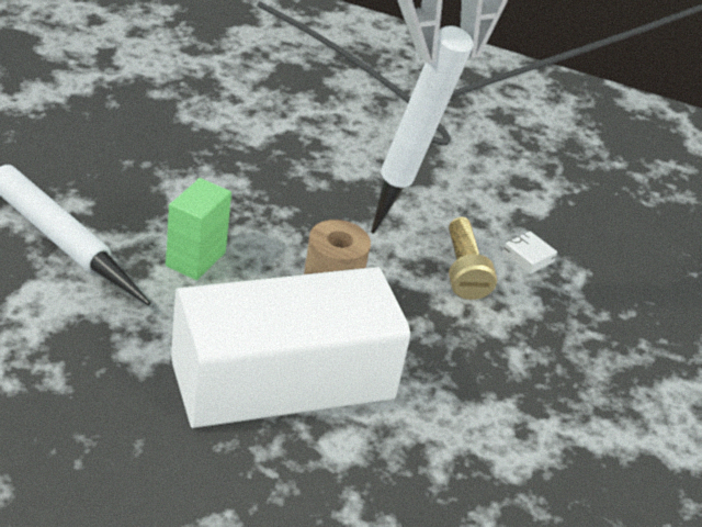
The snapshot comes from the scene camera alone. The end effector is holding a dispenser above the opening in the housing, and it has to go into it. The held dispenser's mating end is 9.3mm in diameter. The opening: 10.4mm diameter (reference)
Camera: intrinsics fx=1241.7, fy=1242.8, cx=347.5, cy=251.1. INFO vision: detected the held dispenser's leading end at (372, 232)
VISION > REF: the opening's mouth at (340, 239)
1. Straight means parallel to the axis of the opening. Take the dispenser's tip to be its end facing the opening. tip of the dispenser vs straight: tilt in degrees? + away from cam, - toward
+7°

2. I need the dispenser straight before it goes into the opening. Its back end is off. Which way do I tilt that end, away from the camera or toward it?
Away from the camera.

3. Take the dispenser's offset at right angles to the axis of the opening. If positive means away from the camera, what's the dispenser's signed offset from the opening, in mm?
+6.3 mm

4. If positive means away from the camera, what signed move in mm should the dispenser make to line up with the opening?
-6.3 mm

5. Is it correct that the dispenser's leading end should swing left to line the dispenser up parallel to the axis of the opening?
No

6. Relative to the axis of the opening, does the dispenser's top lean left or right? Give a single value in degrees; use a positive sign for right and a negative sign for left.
9

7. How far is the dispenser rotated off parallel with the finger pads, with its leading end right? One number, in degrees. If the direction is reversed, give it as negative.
-9

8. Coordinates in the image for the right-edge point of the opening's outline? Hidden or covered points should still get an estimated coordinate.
(353, 241)

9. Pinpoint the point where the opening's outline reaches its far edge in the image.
(341, 231)

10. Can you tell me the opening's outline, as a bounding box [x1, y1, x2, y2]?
[327, 230, 353, 247]

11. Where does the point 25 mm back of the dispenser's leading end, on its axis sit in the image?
(391, 188)

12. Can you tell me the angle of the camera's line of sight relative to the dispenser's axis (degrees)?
46

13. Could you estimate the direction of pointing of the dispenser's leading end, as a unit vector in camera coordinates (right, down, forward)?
[-0.27, 0.65, 0.71]

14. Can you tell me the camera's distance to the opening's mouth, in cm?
48.2 cm

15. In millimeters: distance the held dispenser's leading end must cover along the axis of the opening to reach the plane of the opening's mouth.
1.4 mm

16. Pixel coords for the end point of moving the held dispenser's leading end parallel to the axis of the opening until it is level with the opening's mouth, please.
(372, 235)

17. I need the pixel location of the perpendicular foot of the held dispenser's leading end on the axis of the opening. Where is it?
(340, 236)

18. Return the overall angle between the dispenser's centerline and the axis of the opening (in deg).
11

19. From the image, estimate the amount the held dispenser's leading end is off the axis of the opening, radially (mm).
13.6
